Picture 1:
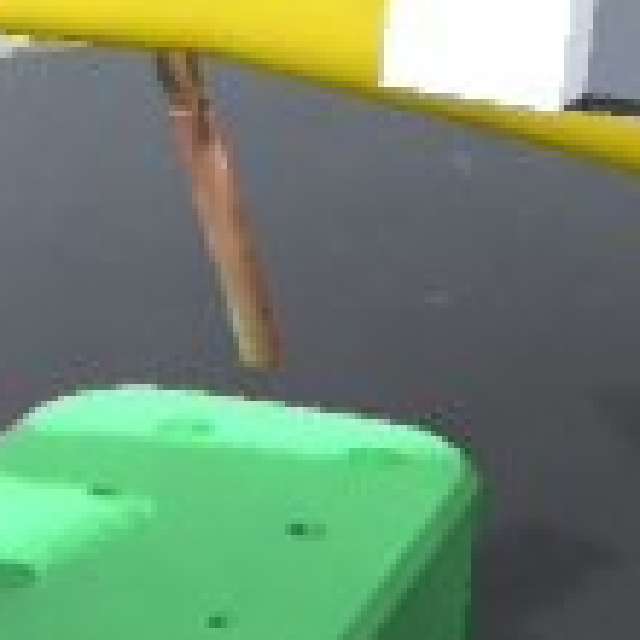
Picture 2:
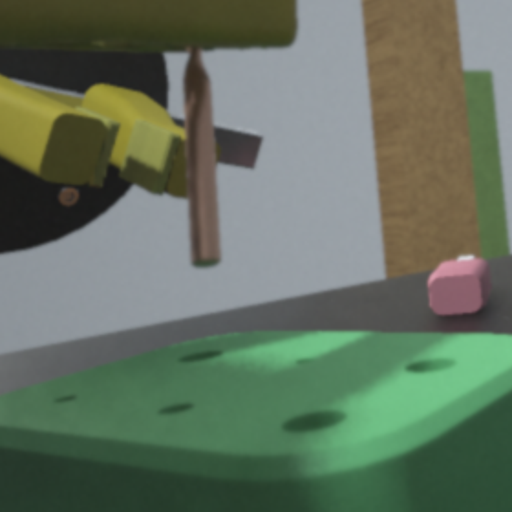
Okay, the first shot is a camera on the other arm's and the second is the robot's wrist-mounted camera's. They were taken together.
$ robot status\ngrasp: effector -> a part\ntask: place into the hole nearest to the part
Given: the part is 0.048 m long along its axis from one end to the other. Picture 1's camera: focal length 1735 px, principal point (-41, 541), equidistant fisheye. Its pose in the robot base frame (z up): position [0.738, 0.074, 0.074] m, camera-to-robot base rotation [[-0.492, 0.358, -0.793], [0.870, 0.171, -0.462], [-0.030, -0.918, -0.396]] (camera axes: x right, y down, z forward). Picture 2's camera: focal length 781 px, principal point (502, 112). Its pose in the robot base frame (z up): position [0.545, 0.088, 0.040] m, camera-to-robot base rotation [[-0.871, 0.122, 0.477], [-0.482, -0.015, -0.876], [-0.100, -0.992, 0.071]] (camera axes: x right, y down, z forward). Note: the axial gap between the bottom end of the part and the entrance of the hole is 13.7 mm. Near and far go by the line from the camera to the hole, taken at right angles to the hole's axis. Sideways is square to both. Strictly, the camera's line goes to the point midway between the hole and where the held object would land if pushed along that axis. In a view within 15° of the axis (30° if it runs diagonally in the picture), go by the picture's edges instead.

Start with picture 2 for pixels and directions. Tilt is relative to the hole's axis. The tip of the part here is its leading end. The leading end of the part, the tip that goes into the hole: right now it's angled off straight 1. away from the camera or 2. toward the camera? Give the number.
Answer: 2
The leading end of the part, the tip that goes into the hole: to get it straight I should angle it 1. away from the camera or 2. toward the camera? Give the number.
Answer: 1
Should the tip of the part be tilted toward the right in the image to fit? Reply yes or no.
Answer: yes
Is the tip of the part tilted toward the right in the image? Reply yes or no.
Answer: no
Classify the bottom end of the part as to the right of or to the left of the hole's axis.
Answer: right
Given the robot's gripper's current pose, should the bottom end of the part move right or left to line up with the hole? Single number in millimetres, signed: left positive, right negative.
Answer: +3.9
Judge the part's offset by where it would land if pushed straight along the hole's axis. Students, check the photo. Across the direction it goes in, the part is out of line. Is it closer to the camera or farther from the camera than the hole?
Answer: Farther
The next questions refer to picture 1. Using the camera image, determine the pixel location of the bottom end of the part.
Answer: (262, 358)
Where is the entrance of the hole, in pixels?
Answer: (308, 530)
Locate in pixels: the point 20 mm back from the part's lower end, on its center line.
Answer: (193, 124)
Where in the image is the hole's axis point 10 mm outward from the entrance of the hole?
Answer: (314, 412)
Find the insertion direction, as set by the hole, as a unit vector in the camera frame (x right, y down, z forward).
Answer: [0.03, 0.92, 0.40]
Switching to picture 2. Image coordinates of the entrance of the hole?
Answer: (175, 408)
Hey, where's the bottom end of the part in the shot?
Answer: (206, 265)
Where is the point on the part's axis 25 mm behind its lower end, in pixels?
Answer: (195, 57)
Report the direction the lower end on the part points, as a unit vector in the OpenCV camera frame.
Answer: [0.19, 0.91, -0.36]
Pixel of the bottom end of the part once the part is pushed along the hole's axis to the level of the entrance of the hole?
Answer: (215, 395)
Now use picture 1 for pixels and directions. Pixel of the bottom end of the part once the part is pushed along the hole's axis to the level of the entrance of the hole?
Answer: (257, 519)
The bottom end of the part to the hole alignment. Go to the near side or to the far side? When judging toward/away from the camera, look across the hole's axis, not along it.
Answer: near side
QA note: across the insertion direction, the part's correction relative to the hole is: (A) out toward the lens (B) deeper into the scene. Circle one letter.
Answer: A
